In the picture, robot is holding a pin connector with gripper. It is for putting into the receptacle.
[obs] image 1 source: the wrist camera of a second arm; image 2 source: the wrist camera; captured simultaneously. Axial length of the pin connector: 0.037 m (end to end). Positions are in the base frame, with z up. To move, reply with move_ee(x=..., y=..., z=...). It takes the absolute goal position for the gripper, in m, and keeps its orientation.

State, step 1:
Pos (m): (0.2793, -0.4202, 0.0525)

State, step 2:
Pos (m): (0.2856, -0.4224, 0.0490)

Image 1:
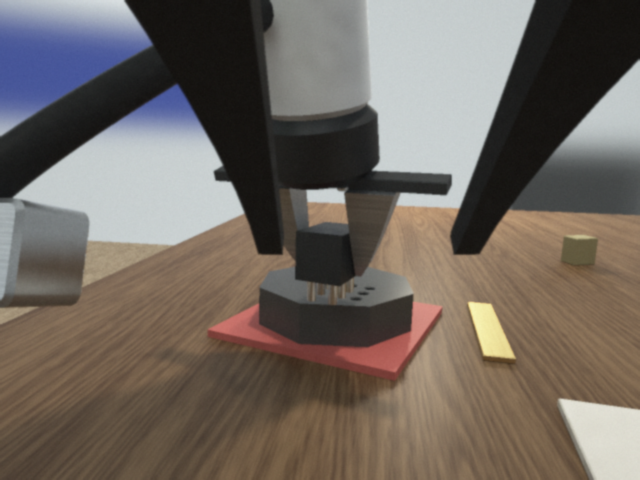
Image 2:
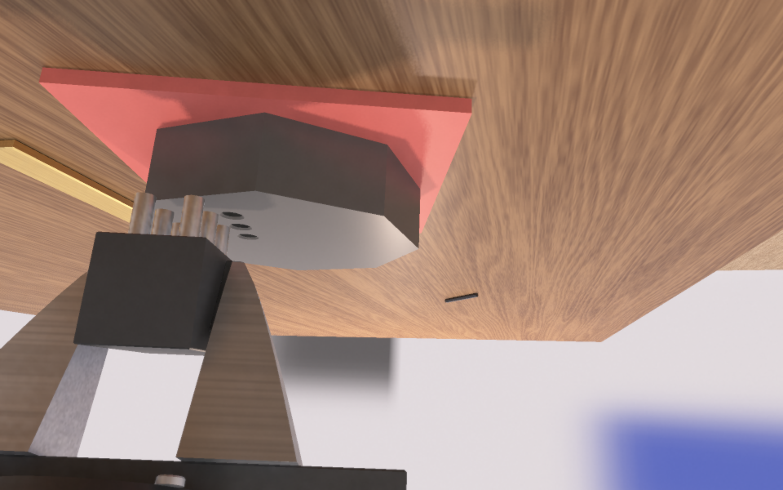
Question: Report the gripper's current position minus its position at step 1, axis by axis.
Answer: (0.0063, -0.0022, -0.0035)

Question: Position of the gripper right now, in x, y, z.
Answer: (0.2856, -0.4224, 0.0490)
